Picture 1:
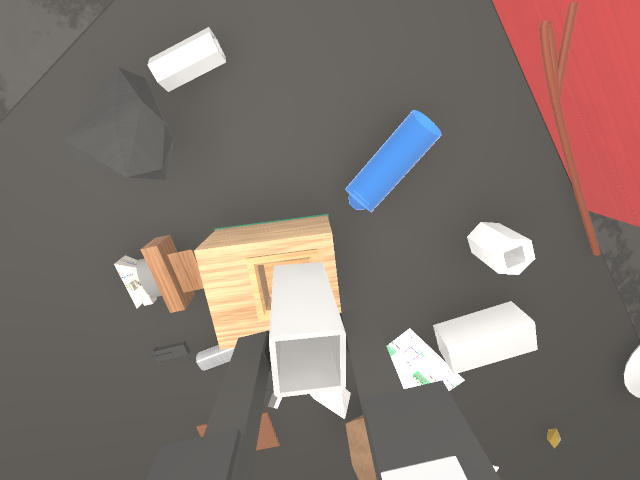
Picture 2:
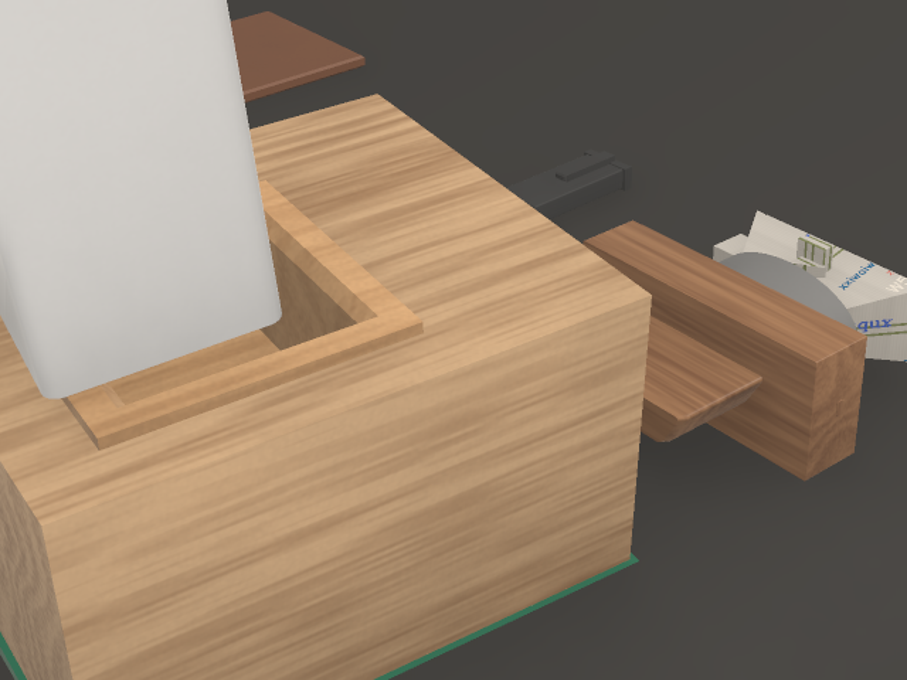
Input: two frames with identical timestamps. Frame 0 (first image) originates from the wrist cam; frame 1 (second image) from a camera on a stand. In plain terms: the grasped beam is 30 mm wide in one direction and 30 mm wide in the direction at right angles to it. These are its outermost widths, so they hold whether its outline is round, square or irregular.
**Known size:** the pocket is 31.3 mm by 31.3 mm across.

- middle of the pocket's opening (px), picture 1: x=286, y=286
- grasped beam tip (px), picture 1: x=299, y=286
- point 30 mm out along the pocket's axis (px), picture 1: x=283, y=312
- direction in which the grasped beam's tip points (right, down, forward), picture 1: [-0.12, -0.32, 0.94]
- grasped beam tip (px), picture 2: x=130, y=300
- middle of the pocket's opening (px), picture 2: x=191, y=293
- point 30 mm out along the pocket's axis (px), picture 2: x=166, y=78
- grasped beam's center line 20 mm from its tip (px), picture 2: x=96, y=159
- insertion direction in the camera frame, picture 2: [0.00, 0.82, 0.57]
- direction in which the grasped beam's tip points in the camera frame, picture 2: [0.08, 0.81, 0.58]
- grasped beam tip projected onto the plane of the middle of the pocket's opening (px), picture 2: x=132, y=312
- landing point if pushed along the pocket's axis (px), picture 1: x=299, y=285
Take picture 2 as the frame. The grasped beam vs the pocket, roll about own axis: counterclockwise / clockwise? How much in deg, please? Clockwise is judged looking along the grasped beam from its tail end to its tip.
clockwise, 5°
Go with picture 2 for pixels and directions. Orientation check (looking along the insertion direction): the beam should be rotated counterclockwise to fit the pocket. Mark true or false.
True
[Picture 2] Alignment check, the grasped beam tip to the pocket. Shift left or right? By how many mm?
right, 7.6 mm
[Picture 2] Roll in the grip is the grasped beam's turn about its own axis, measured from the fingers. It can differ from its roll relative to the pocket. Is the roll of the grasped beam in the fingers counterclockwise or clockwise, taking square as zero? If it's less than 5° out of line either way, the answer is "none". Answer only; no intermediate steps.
clockwise
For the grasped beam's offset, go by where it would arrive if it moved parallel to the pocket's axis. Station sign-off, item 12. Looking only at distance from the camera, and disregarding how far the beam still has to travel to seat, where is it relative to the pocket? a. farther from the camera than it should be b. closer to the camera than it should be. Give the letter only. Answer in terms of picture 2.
b
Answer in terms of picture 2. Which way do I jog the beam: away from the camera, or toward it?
away
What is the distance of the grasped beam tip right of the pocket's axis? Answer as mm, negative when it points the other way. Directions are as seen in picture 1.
7.8
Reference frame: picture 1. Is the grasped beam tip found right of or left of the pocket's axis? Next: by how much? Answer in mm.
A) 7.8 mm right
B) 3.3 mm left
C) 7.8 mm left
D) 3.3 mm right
A
